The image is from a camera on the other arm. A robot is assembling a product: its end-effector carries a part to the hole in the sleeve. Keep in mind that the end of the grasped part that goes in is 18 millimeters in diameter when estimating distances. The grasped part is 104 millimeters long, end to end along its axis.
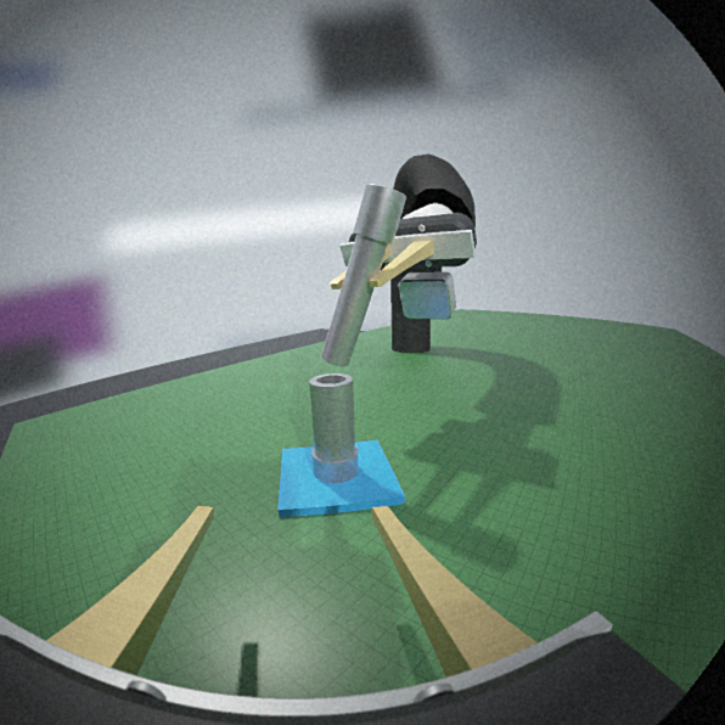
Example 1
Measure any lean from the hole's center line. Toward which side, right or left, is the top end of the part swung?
right

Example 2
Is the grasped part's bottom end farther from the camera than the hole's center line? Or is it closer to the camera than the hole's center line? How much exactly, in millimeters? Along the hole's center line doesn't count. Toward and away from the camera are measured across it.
Unclear from this view: probably between 3 mm closer and 8 mm farther. I'd look again from closer, or from another side.

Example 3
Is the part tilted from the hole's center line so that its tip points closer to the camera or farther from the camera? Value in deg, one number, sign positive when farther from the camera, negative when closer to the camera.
11

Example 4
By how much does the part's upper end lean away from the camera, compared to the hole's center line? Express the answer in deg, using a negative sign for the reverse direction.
-11
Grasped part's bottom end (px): (335,359)
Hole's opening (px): (331,379)
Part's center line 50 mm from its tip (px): (359,281)
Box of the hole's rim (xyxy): [316, 375, 345, 384]
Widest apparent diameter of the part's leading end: 29 px
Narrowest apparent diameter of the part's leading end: 11 px
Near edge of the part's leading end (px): (334,365)
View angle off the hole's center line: 73°
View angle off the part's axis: 68°
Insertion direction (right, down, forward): [0.09, 0.97, 0.24]
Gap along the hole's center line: 12 mm
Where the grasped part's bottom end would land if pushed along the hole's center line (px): (336,378)
